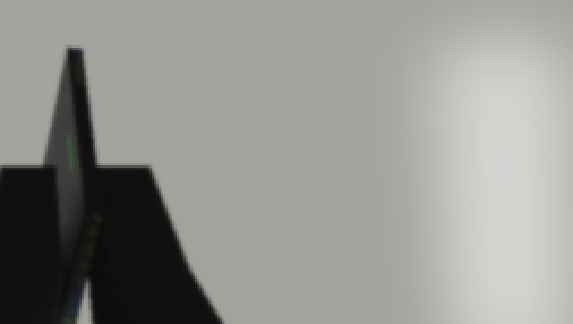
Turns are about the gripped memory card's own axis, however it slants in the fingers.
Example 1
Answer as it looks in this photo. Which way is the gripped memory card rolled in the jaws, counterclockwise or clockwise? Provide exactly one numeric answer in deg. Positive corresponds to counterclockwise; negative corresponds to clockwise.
-8

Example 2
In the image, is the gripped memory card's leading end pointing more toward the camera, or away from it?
Away

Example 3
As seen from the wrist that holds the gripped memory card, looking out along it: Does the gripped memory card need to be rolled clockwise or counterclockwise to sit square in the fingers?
Counterclockwise
